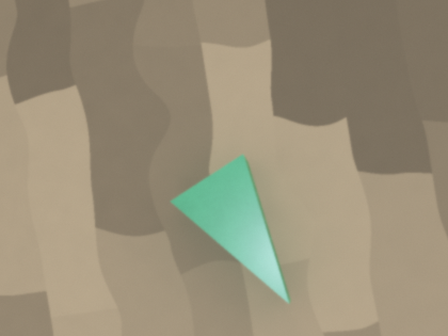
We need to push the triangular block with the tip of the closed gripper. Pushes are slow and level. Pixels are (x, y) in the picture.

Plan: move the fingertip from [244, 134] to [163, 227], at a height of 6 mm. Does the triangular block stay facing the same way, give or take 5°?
No.
